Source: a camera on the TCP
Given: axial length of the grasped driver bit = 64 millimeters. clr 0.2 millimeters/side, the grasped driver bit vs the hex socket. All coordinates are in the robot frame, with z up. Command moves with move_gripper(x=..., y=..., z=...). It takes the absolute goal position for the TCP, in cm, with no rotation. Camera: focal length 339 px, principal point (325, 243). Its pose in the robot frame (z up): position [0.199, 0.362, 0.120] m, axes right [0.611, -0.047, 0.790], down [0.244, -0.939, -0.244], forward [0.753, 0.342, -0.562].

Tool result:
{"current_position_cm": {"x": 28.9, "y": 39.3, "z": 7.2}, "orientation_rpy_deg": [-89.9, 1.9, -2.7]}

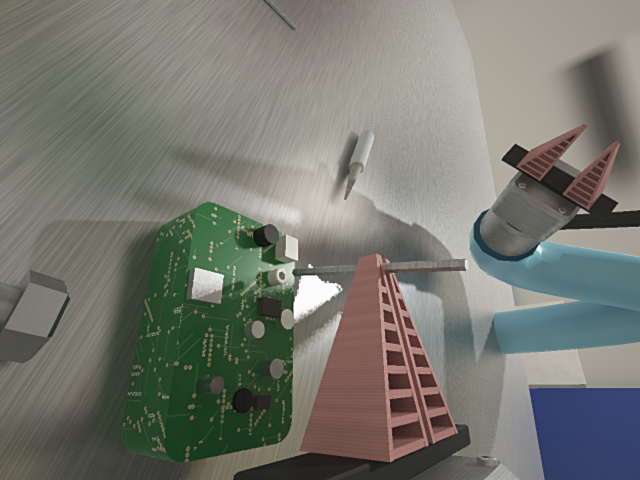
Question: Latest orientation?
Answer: [-89.9, 1.9, -2.7]

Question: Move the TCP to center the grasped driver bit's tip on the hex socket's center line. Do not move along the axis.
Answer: move_gripper(x=28.9, y=39.3, z=7.2)
